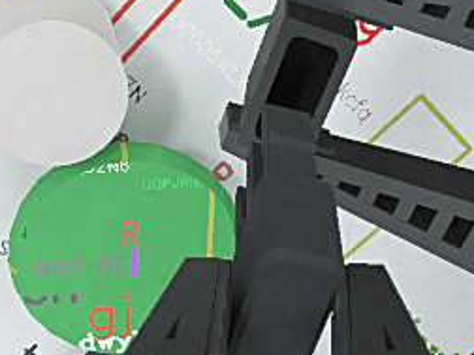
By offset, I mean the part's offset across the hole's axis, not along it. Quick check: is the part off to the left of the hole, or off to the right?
It's off to the left.

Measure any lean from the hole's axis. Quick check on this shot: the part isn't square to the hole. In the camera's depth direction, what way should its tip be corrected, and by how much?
Away from the camera, 3°

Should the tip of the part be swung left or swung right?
It should be swung right.

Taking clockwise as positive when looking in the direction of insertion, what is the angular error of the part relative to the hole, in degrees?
-4°

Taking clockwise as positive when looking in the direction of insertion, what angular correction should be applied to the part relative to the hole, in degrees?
4°

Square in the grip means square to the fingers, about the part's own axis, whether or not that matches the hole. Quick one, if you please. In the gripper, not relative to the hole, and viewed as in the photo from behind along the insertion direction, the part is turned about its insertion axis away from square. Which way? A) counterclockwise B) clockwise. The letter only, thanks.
B

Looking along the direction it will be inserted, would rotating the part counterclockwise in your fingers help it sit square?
Yes
